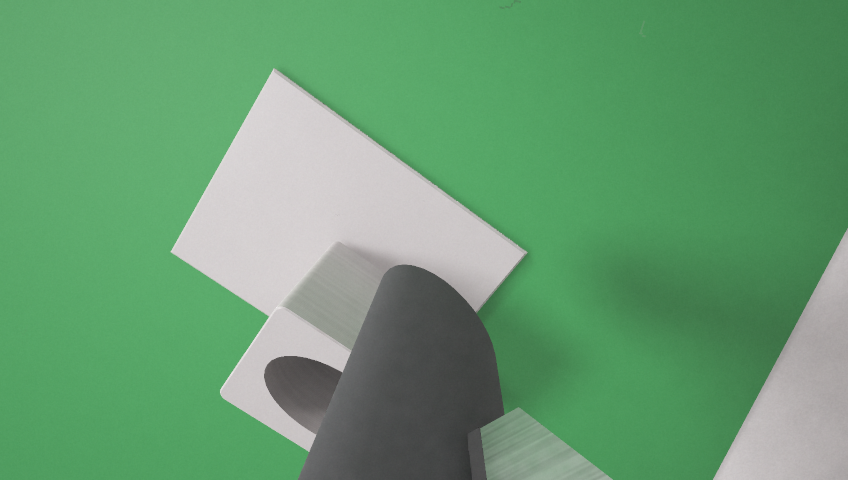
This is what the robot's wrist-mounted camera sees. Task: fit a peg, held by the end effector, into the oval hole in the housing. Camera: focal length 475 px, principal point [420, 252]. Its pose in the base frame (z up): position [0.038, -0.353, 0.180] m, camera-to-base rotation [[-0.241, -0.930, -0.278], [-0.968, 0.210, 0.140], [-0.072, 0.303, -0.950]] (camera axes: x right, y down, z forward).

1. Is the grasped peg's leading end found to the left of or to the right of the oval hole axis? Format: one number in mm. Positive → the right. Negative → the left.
19.0
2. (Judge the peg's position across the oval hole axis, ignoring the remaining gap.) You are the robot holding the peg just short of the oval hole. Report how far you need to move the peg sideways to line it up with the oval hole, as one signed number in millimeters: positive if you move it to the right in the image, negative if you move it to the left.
-19.0 mm
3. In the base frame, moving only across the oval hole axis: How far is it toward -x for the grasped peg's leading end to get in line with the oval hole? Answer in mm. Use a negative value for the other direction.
17.9
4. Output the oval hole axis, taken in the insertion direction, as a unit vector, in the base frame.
[0.00, 0.00, -1.00]
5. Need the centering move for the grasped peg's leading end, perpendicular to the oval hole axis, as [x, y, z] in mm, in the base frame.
[-17.9, 31.9, 0.0]
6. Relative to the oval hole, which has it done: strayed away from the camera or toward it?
toward
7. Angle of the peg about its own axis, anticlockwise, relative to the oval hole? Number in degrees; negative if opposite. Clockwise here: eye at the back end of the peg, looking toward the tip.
-18
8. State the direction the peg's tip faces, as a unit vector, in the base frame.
[0.00, 0.00, -1.00]
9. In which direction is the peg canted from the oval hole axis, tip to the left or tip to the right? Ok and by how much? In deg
0 degrees
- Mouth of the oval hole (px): [329, 404]
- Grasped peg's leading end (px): [439, 331]
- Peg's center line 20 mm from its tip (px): [434, 387]
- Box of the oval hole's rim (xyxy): [264, 356, 392, 450]
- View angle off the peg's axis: 27 degrees
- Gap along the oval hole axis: 8.9 mm
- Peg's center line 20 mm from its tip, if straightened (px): [434, 387]
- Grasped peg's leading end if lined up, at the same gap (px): [319, 428]
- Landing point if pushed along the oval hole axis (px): [440, 313]
